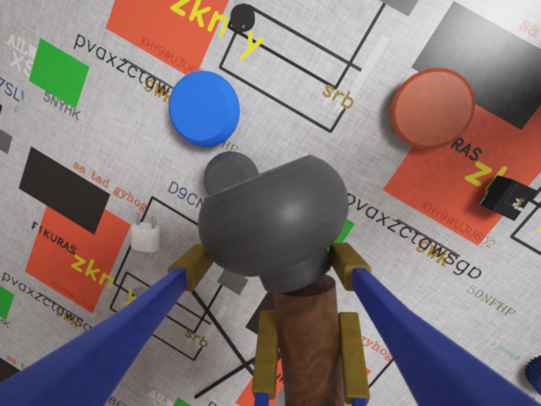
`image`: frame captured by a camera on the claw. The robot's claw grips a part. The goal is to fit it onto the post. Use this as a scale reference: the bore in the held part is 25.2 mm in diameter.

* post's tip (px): (304, 283)
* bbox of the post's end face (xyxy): [273, 272, 335, 296]
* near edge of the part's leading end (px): (299, 289)
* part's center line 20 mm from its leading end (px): (278, 226)
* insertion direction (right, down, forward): [0.10, 0.99, 0.13]
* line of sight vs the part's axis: 69.6°
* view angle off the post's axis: 67.6°
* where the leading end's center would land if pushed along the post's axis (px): (298, 284)
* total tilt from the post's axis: 16.5°
